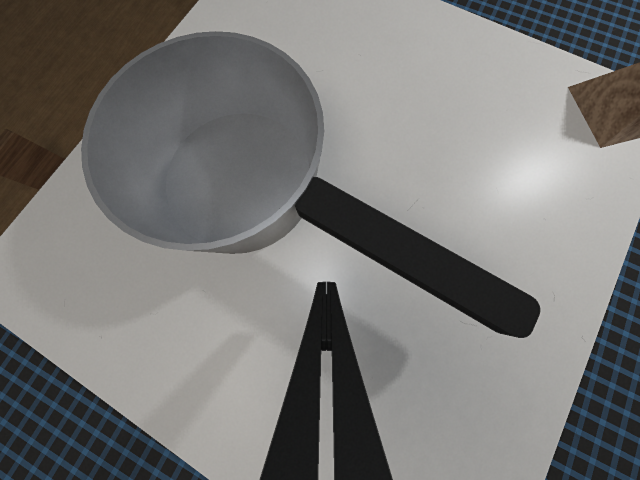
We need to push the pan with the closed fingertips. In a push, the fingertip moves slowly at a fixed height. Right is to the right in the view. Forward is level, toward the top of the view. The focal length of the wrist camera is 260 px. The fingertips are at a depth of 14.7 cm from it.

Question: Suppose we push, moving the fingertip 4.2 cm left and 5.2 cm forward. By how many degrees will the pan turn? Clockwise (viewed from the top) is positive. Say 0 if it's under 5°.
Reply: 0

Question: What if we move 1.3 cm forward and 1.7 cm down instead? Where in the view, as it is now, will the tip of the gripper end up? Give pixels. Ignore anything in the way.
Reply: [325, 265]

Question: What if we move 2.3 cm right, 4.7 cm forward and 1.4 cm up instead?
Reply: [368, 197]

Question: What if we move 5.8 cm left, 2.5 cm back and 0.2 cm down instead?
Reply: [222, 332]

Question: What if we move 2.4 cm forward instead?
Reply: [326, 244]

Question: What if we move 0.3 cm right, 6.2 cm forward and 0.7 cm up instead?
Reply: [330, 179]

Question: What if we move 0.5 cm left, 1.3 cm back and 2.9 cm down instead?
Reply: [319, 306]

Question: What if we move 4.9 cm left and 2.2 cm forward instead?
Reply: [243, 247]
